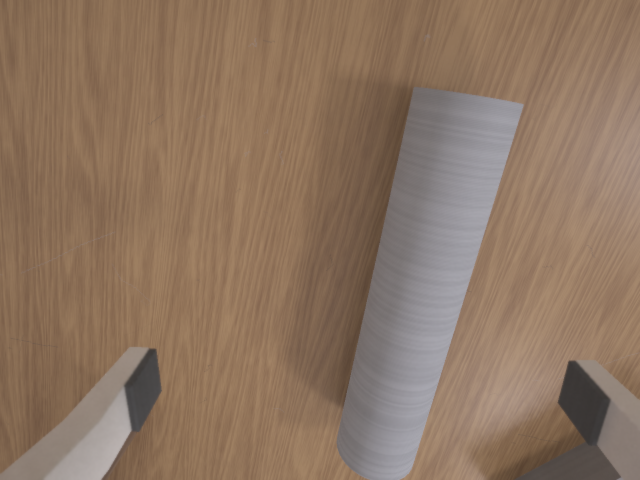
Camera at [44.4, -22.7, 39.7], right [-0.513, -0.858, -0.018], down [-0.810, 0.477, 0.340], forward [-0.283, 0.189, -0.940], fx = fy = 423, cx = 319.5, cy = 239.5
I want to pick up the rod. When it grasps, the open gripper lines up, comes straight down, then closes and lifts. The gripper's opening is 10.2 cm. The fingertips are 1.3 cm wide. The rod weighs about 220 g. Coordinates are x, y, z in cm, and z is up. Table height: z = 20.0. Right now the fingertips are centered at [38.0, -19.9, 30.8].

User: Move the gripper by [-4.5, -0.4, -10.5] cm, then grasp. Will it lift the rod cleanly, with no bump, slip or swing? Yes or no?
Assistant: Yes

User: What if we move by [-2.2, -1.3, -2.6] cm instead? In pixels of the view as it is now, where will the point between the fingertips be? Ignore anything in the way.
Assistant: [424, 355]

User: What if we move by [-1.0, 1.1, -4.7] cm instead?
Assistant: [336, 325]

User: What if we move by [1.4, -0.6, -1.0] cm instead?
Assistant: [351, 305]
